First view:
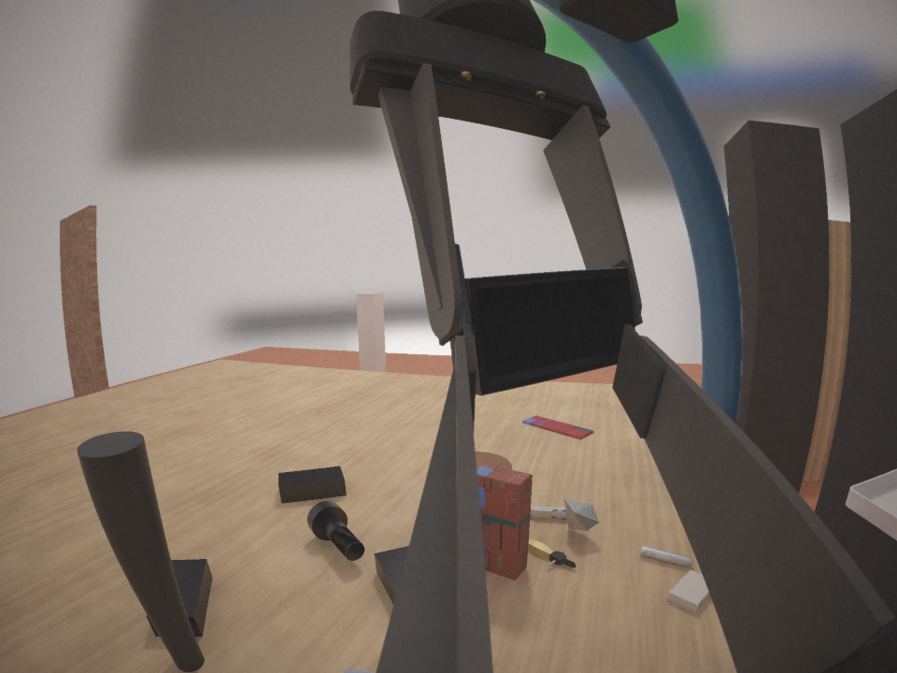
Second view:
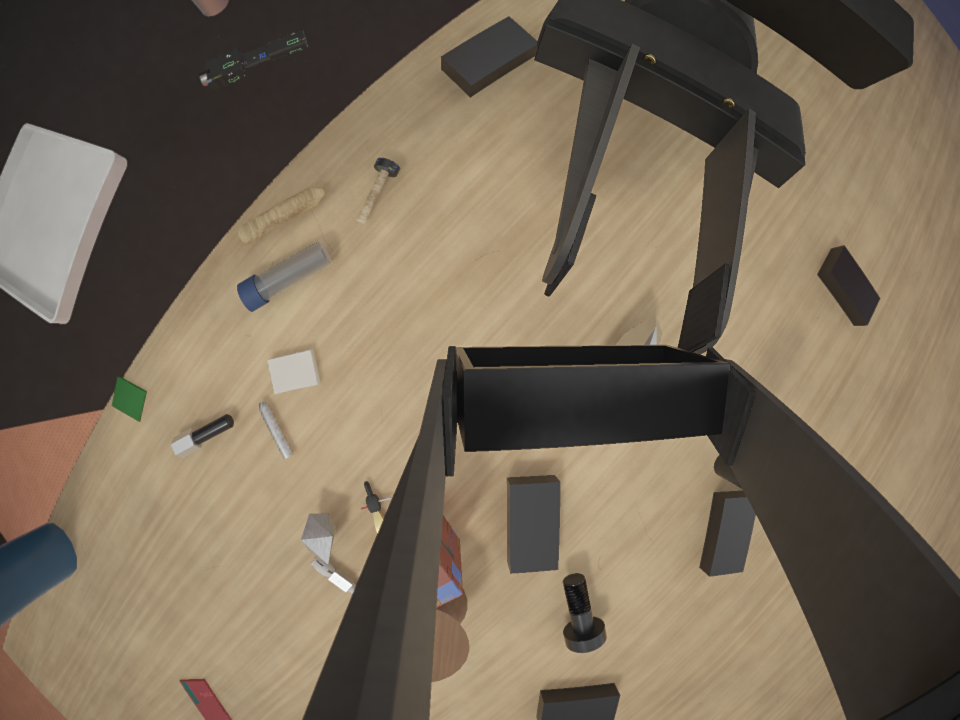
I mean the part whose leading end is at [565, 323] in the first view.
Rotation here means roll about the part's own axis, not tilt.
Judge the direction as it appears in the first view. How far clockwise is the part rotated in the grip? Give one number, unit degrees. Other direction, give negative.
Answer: -6

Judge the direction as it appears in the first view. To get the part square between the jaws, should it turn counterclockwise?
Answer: No

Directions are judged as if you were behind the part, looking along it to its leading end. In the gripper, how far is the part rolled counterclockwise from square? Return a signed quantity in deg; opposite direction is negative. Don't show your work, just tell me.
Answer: -6

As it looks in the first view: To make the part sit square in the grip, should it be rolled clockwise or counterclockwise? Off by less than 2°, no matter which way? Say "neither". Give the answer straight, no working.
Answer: Clockwise
